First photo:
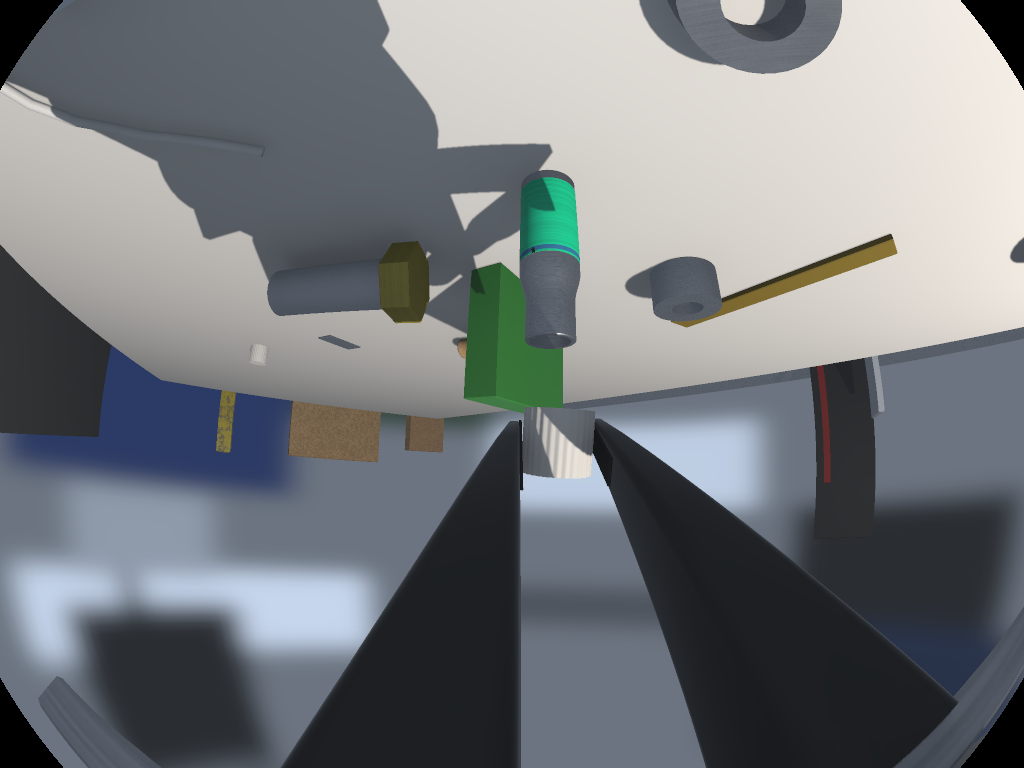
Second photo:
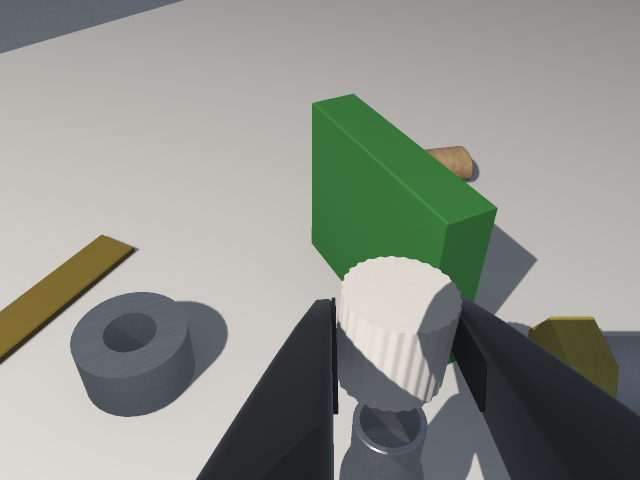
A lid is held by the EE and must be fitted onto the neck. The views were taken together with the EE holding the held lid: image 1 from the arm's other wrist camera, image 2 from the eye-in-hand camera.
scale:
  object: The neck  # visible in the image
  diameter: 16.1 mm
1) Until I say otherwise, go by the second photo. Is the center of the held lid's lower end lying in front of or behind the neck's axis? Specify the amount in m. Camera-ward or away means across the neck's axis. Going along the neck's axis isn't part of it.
In front, 0.0034 m
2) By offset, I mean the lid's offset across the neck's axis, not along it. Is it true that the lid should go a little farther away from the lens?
Yes
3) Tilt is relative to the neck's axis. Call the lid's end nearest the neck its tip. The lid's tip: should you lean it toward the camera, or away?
away
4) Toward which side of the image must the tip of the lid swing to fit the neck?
Right
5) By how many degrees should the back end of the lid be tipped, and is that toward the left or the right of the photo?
1.7°, toward the left.
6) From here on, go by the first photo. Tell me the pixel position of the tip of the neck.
[550, 341]
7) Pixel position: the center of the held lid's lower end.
[559, 409]
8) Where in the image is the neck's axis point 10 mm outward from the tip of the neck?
[550, 373]
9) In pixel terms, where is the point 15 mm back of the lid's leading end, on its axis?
[556, 461]
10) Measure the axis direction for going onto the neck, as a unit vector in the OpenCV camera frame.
[0.03, -0.98, 0.19]
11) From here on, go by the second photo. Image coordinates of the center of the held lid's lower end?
[387, 368]
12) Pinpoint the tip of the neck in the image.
[390, 420]
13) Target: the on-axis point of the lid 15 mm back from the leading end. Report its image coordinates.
[398, 307]
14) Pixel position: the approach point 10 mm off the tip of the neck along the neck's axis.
[394, 392]
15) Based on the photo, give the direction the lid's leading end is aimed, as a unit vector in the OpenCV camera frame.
[-0.06, 0.82, 0.57]
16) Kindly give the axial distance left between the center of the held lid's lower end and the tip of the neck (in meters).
0.0215 m
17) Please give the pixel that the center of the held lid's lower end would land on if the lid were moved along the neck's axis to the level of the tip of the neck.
[379, 432]
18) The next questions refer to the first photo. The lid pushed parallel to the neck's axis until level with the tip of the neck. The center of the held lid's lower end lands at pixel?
[559, 339]
